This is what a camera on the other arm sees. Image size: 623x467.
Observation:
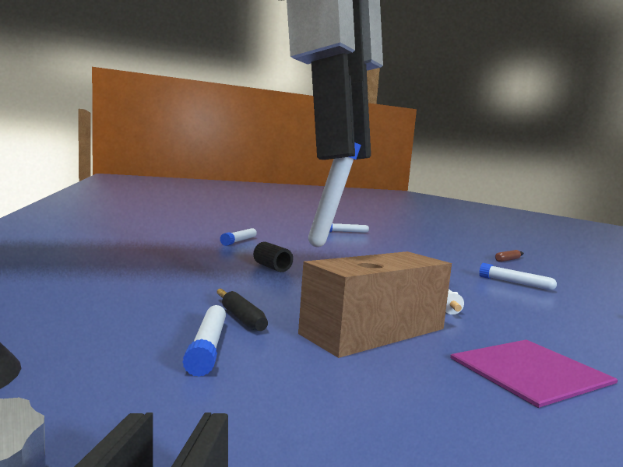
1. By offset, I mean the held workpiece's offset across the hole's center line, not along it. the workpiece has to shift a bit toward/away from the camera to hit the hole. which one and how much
toward, 13.6 mm
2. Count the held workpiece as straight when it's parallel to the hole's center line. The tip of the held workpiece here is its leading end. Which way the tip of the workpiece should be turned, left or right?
It should be turned to the right.
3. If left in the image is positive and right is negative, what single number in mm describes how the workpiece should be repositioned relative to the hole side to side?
-29.2 mm
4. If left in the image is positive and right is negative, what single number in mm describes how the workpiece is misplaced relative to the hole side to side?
+29.2 mm
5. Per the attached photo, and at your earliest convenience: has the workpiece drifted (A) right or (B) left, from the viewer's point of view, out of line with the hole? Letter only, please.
B
